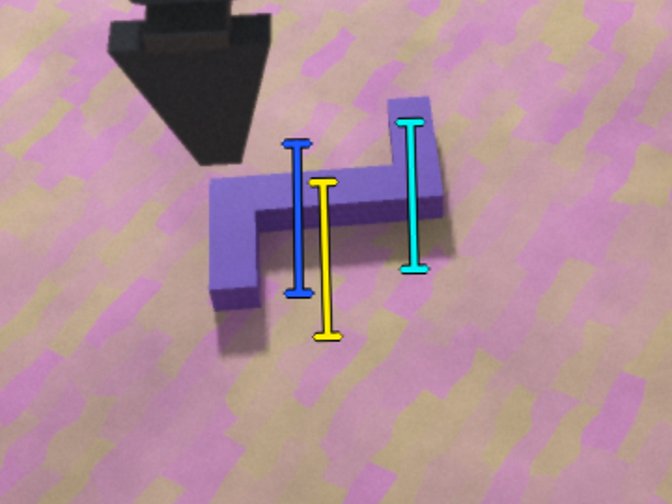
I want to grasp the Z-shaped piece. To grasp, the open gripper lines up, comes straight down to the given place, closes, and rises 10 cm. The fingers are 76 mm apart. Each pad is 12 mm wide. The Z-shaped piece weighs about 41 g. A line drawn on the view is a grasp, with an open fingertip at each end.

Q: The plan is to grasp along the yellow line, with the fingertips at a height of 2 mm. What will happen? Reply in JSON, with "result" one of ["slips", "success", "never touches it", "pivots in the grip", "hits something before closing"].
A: {"result": "success"}
